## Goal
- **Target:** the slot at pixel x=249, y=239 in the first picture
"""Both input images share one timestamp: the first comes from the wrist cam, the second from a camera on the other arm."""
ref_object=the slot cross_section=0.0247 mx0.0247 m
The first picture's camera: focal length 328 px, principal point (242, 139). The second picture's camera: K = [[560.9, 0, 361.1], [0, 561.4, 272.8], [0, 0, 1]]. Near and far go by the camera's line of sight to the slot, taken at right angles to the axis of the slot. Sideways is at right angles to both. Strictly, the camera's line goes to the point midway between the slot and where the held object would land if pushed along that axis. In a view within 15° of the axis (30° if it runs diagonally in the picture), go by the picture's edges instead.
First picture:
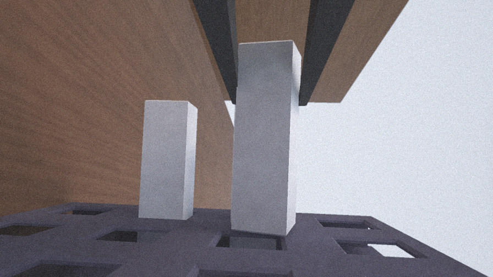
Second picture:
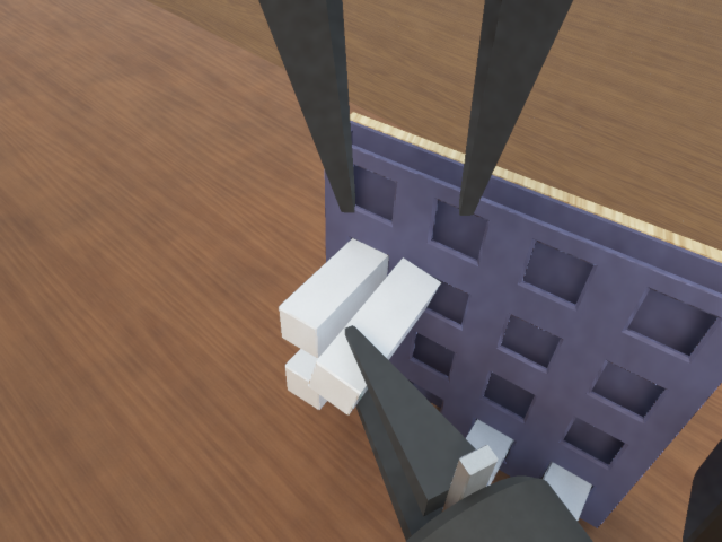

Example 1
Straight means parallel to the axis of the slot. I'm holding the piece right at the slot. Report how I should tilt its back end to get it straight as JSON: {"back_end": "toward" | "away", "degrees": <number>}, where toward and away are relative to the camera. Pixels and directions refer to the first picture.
{"back_end": "away", "degrees": 3}
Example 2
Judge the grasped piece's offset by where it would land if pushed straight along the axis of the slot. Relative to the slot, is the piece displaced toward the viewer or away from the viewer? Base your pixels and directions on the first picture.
Away from the viewer
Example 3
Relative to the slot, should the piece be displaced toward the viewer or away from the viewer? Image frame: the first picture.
Toward the viewer
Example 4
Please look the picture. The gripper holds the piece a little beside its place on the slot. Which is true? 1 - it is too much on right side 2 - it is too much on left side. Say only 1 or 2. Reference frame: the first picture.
1
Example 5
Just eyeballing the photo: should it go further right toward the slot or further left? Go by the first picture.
It should go further left.
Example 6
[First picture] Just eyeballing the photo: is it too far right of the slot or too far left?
It's too far right.
